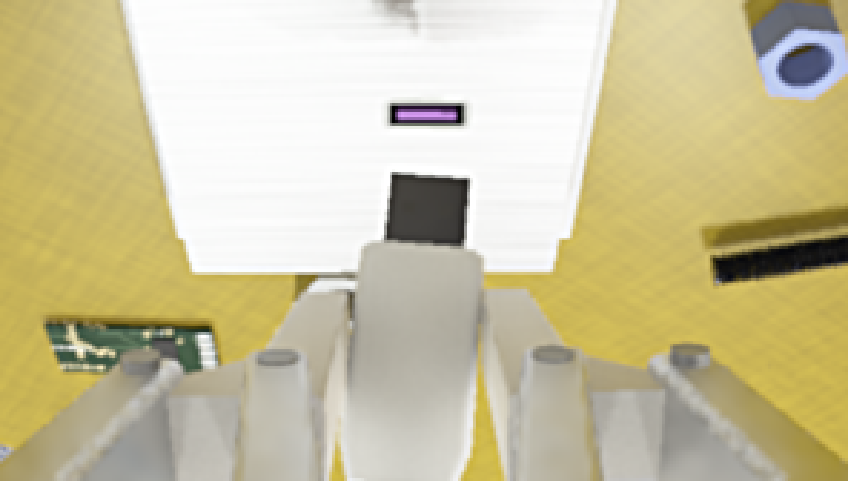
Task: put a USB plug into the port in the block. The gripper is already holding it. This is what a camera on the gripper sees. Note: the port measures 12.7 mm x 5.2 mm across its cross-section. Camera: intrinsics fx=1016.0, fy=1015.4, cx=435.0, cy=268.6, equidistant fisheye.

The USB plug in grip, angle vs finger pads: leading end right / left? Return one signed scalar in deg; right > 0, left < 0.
6

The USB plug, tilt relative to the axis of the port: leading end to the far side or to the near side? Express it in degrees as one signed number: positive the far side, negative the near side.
-20

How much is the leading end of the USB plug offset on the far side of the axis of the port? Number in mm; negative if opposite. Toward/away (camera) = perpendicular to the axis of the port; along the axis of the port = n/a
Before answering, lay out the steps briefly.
Leading end at (431, 178), port at (426, 114)
Gap along the axis ≈ 18.4 mm
Pushed straight in, it lands at (428, 94)
Its miss has a component of 19.7 px to the near side
Scale that way ≈ 4.46 px/mm
Offset = 19.7 / 4.46 = 4.4 mm
So: -4.4

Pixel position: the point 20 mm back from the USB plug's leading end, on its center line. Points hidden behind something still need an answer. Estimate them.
(418, 308)

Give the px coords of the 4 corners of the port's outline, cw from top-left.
(388, 103), (466, 103), (464, 126), (388, 125)

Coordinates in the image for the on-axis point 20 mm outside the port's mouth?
(429, 206)

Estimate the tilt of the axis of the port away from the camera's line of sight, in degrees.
44

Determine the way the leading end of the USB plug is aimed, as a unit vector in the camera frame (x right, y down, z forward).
[0.09, -0.95, 0.29]
